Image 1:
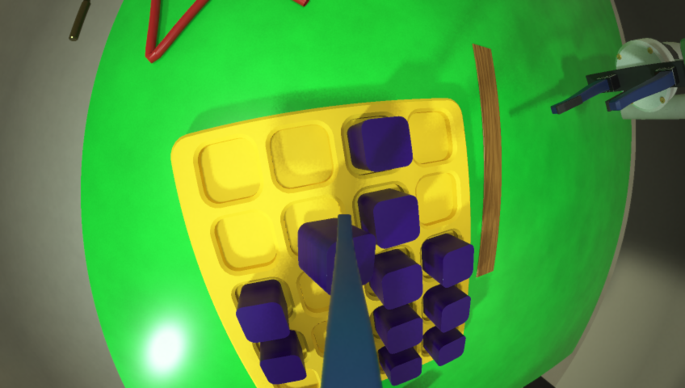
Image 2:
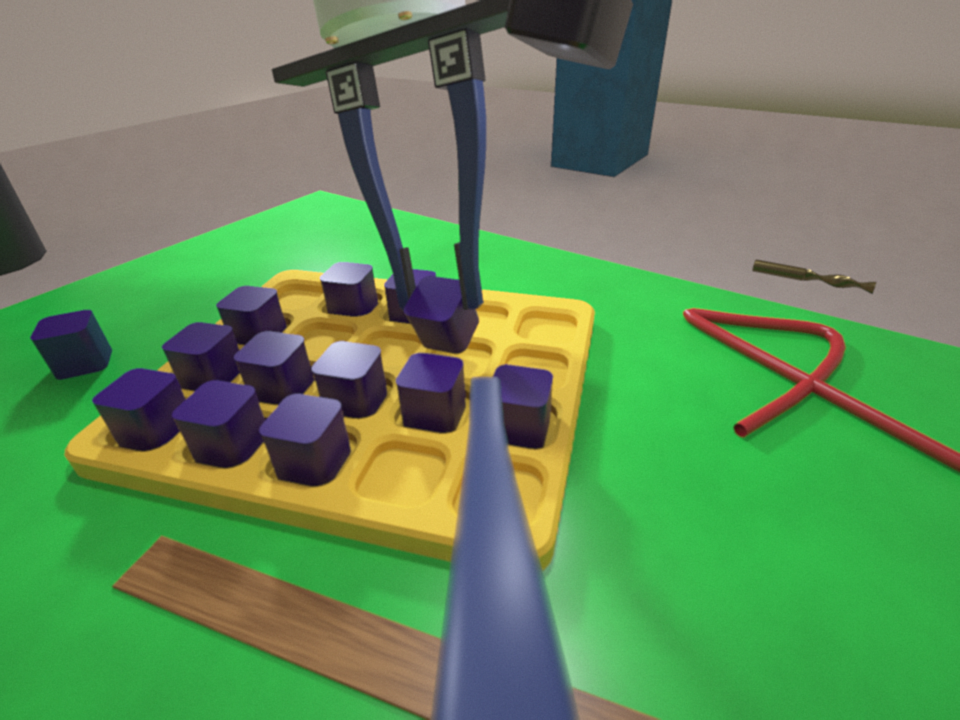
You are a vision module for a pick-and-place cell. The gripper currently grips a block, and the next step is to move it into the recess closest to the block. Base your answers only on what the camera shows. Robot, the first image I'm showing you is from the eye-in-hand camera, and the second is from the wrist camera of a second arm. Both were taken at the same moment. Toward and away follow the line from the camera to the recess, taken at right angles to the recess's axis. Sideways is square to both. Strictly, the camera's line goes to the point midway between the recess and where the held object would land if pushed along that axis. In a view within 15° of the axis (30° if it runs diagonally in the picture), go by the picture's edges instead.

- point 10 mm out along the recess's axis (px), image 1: (318, 235)
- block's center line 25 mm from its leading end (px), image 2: (435, 297)

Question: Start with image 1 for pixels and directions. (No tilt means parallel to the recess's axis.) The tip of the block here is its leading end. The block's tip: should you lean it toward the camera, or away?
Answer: away
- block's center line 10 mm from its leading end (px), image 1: (332, 251)

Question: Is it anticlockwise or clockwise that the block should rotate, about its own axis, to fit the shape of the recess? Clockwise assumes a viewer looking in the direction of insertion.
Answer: anticlockwise
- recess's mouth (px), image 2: (458, 354)
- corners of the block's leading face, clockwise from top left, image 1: (297, 223), (342, 216), (340, 260), (298, 272)
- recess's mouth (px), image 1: (315, 229)
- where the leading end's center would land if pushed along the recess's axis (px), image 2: (452, 353)
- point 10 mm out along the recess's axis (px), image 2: (457, 338)

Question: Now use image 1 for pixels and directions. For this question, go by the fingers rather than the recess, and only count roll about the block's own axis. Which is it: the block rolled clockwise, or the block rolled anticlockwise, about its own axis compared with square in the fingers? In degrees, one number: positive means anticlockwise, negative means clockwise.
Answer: -6

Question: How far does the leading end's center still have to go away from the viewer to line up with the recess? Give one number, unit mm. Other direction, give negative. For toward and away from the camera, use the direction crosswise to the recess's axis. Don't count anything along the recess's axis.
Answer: -3.4

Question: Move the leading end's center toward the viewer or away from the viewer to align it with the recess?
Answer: toward
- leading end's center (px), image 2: (450, 331)
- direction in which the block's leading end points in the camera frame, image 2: [0.23, 0.57, 0.79]
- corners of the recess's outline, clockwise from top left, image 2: (439, 334), (495, 341), (480, 377), (419, 368)
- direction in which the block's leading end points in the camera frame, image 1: [-0.58, -0.19, 0.79]

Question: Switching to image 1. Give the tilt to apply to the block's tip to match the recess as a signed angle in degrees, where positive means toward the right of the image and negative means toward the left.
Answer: +18°
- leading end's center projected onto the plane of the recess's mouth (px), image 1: (316, 235)
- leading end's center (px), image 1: (320, 244)

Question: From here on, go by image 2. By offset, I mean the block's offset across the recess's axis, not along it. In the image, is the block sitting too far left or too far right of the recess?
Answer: Left

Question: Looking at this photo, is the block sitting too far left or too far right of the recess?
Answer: It's sitting too far left.

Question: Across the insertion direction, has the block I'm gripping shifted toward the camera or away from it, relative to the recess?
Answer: It has shifted away from the camera.

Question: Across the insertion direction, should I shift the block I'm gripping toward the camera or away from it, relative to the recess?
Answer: I should shift it toward the camera.
